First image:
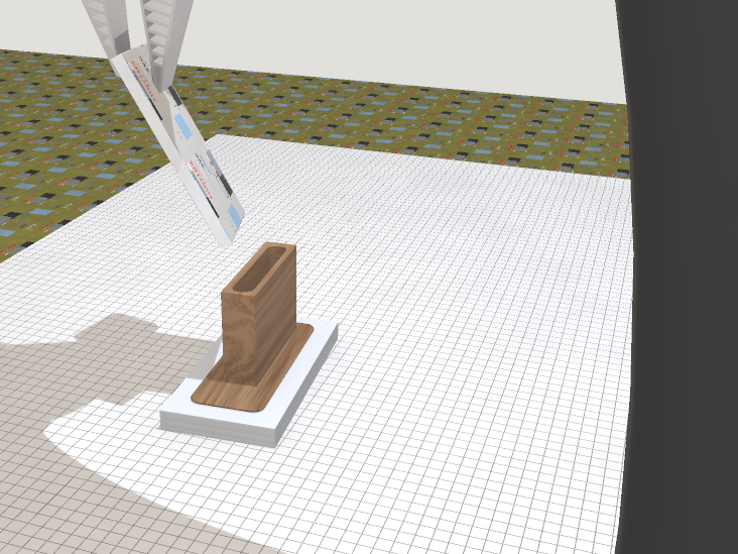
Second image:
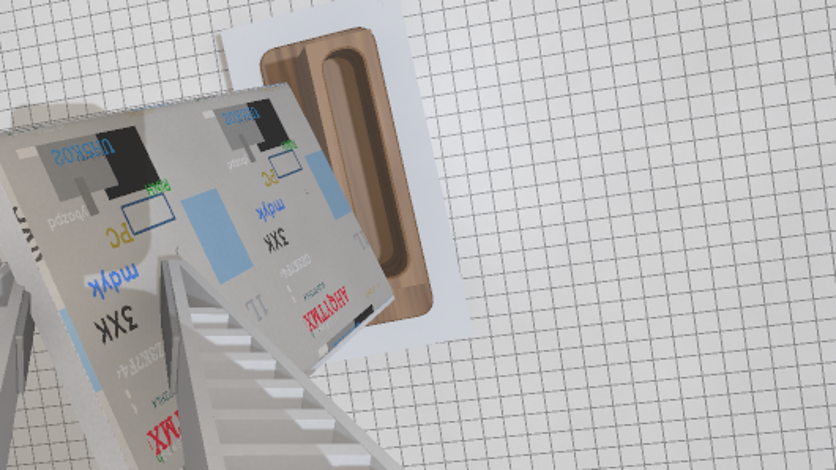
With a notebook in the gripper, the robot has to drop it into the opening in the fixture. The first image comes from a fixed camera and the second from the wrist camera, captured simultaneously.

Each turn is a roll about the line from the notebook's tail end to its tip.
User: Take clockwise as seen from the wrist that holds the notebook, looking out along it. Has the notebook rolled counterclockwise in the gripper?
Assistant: yes
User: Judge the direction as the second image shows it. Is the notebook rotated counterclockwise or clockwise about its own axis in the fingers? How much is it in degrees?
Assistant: counterclockwise, 34°
